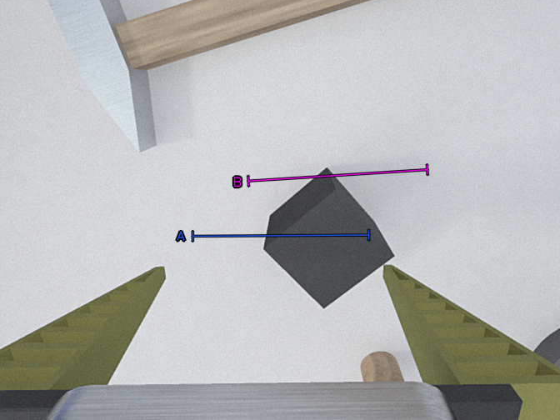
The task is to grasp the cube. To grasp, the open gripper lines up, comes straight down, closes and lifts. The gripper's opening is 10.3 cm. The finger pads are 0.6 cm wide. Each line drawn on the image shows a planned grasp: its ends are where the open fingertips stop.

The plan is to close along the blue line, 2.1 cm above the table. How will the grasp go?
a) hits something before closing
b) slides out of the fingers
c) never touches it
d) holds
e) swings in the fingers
a
